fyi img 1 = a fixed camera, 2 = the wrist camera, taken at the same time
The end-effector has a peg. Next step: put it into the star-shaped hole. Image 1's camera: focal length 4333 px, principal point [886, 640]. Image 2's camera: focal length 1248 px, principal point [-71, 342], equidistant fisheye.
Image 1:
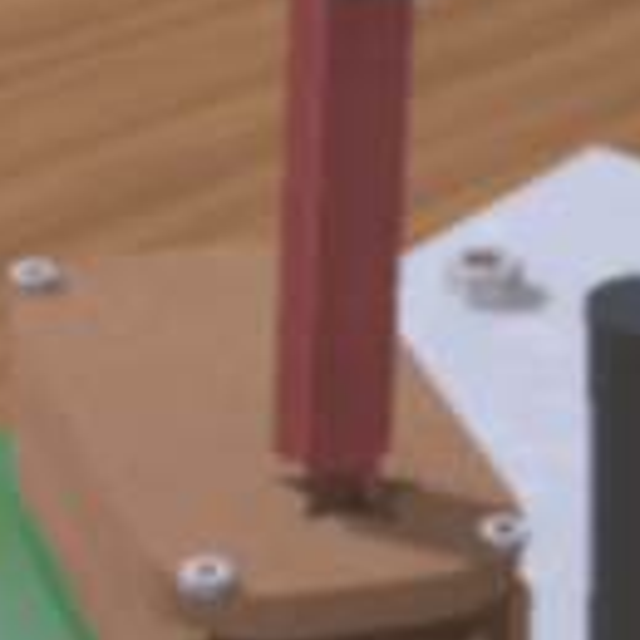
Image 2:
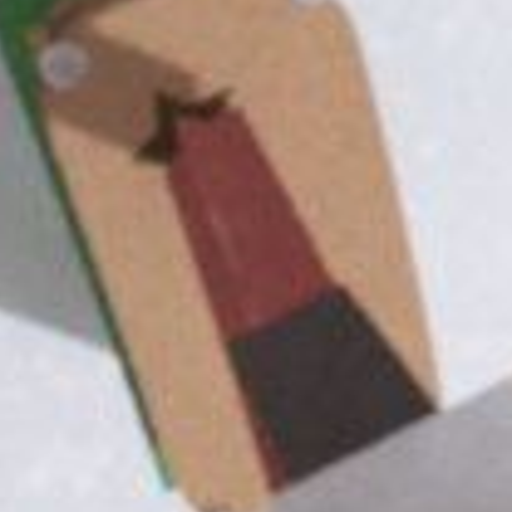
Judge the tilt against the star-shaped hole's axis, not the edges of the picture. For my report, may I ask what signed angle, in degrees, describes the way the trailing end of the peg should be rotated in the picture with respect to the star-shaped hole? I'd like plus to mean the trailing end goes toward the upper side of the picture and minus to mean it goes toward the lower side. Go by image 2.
+6°
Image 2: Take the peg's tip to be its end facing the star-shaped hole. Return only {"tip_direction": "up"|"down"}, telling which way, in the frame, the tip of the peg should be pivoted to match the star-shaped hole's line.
{"tip_direction": "down"}
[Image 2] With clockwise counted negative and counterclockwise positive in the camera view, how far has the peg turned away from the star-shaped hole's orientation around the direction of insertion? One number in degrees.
+9°
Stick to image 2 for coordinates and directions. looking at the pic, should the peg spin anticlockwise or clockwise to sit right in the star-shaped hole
clockwise
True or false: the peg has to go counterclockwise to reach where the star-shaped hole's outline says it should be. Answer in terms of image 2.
False.
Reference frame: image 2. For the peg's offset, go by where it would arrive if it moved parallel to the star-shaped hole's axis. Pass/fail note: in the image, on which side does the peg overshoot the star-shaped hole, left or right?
Right
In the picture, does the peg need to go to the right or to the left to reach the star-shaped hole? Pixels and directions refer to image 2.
It needs to go to the left.
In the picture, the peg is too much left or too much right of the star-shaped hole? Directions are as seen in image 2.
Too much right
